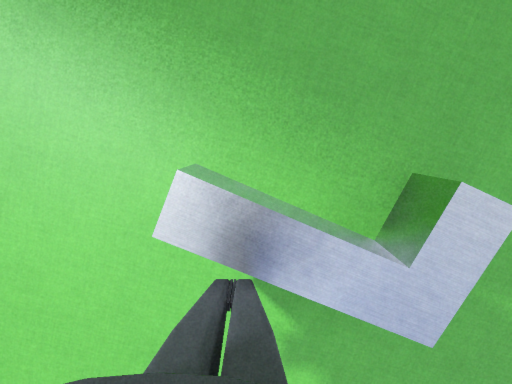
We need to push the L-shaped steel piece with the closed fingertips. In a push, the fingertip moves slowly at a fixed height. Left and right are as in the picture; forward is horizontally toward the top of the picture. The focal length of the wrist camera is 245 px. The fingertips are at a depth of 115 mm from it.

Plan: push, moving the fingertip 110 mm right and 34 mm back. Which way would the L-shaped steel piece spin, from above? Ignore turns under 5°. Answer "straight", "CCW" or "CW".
straight
